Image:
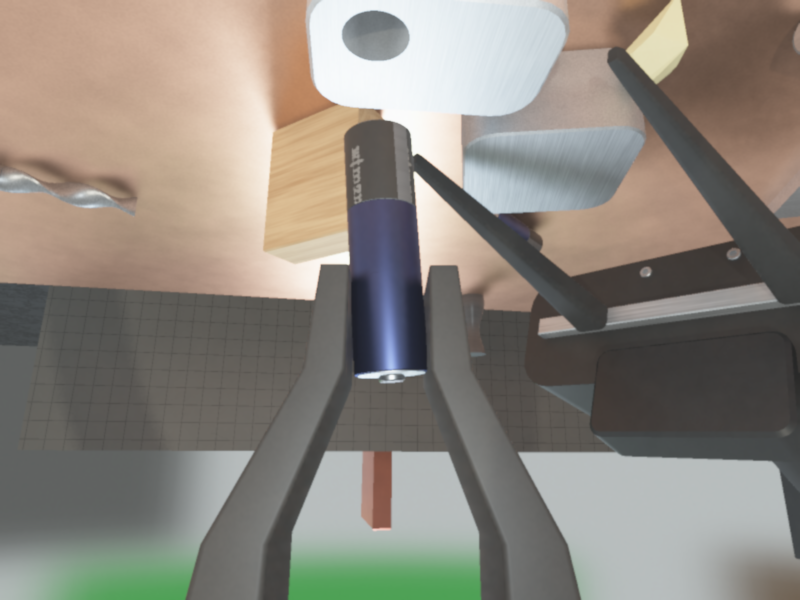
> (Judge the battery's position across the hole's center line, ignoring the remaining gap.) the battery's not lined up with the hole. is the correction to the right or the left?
to the left

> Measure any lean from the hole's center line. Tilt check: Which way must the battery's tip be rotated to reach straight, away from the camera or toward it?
The tip must be rotated 3° away from the camera.

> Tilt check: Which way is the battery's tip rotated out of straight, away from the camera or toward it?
The tip is rotated 3° toward the camera.

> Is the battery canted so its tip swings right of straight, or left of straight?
Left
